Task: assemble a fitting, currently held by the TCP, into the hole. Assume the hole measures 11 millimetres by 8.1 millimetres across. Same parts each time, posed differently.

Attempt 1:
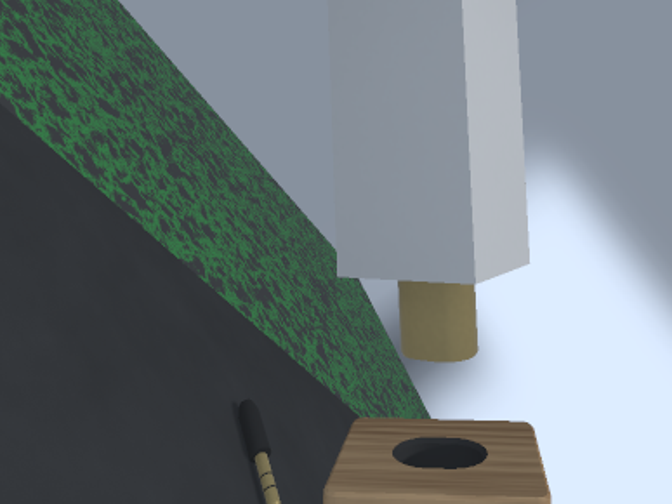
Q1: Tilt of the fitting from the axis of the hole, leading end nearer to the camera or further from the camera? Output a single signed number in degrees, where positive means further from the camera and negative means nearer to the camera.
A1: -0.3
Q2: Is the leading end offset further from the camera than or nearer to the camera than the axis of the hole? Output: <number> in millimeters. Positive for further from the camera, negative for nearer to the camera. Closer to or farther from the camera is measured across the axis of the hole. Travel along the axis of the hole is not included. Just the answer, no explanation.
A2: -1.5
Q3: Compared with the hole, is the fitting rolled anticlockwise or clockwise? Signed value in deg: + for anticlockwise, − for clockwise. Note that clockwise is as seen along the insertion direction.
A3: -28.1
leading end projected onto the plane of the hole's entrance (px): [438, 457]

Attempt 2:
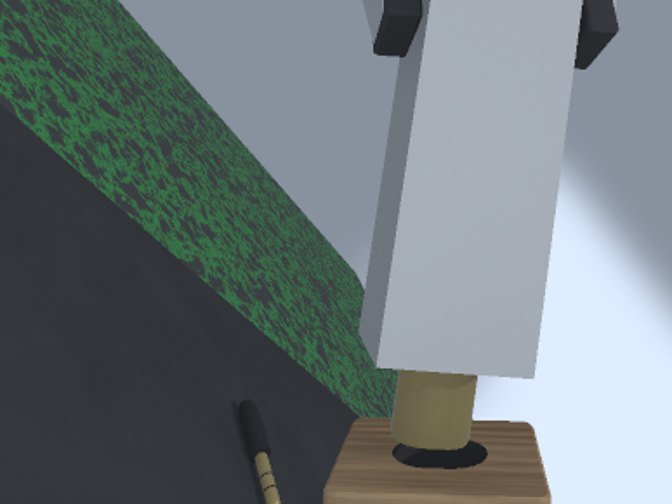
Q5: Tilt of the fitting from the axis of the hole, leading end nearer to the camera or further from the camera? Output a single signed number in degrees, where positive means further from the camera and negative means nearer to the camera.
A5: -1.4
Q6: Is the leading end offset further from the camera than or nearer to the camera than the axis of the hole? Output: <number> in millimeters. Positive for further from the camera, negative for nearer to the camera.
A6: -0.5
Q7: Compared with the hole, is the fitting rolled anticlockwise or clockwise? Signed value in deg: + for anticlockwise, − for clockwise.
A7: 16.5
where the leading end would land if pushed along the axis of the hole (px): [429, 453]

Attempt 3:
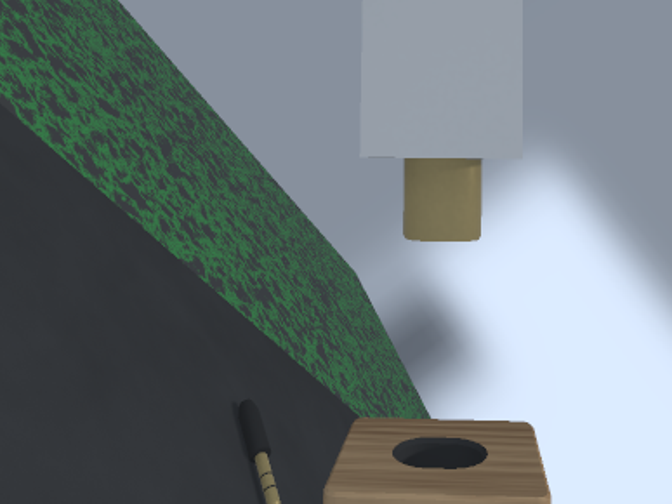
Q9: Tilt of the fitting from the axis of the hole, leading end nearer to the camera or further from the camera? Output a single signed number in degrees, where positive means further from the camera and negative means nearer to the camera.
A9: 0.0
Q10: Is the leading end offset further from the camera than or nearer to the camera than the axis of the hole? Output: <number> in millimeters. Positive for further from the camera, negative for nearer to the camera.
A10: 0.0
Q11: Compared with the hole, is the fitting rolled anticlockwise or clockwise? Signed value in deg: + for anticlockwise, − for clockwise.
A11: 0.0
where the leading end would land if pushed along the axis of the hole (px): [439, 452]

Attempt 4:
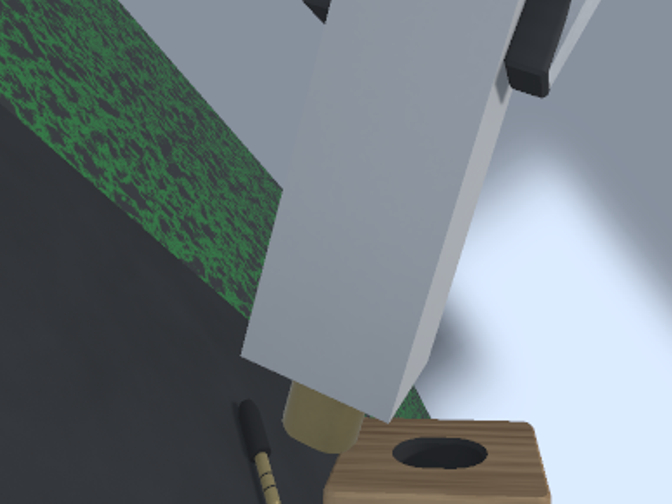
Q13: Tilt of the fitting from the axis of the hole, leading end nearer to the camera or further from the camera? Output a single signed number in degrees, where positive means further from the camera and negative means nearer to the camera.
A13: 15.5
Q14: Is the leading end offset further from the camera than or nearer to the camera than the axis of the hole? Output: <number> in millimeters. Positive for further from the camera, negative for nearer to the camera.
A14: 2.4
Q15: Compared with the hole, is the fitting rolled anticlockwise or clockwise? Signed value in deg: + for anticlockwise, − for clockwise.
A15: -11.8
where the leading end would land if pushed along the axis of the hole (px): [319, 447]

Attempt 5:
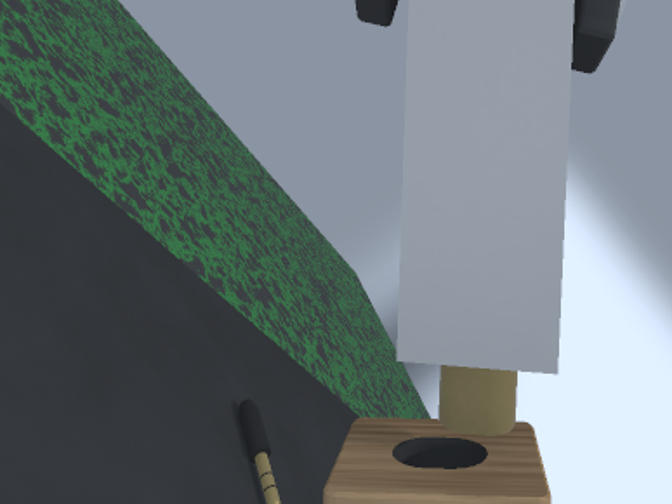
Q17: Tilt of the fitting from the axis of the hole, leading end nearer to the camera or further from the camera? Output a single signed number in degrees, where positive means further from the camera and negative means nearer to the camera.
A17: 5.8
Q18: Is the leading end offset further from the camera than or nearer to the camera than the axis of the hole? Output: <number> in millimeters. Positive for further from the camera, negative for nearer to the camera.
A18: 3.1
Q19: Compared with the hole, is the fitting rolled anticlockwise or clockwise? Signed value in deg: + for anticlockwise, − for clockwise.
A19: -4.3
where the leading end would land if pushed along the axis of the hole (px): [476, 442]

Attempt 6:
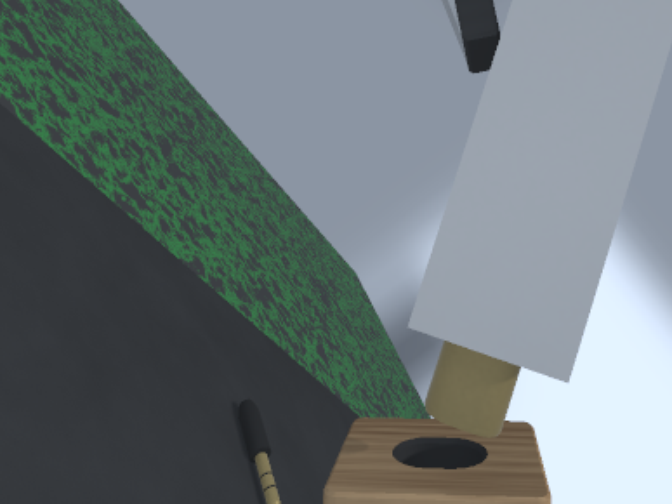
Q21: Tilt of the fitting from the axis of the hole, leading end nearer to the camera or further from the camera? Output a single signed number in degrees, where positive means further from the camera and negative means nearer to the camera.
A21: -0.8
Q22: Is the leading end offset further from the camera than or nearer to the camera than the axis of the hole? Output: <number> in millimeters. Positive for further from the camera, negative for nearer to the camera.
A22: -1.6
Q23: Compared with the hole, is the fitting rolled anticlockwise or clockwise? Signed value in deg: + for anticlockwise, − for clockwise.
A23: -1.8
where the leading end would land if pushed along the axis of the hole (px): [461, 457]

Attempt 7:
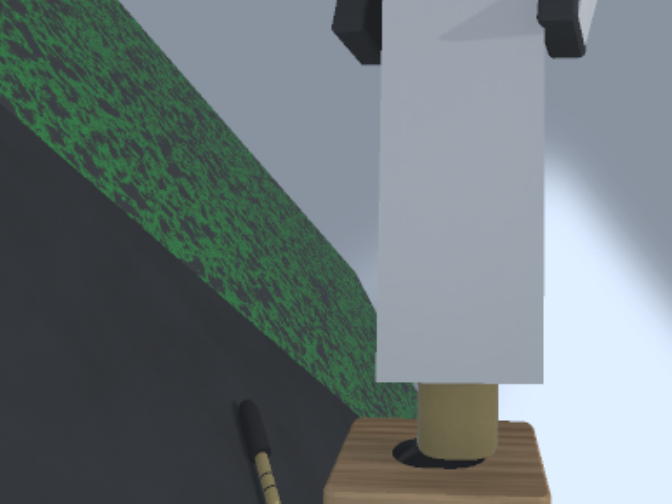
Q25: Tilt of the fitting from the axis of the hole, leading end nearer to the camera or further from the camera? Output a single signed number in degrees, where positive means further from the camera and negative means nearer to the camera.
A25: 0.0
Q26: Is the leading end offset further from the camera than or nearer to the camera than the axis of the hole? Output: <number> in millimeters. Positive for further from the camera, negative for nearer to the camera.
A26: -0.9
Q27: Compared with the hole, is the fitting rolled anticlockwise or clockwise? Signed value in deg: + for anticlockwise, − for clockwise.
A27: 1.9
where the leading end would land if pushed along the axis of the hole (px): [457, 455]

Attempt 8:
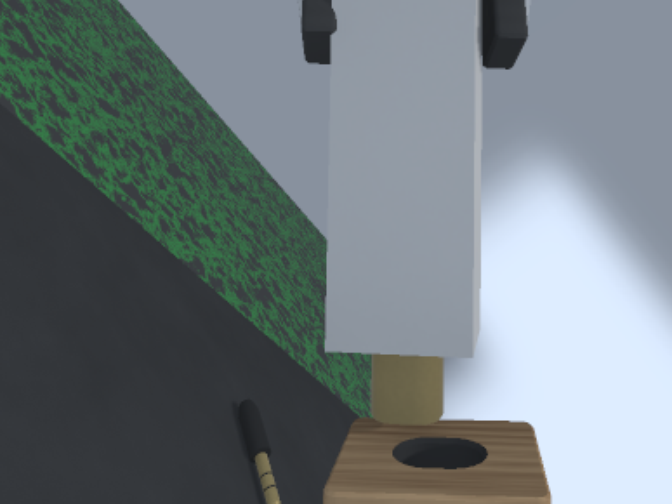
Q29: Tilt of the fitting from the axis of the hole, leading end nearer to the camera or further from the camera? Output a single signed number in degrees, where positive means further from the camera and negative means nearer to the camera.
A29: 0.0
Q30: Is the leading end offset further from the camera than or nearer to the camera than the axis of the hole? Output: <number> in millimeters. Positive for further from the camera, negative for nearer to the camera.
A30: 8.2
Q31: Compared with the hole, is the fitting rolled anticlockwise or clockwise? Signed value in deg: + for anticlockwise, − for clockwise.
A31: -4.7
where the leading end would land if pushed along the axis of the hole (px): [406, 426]
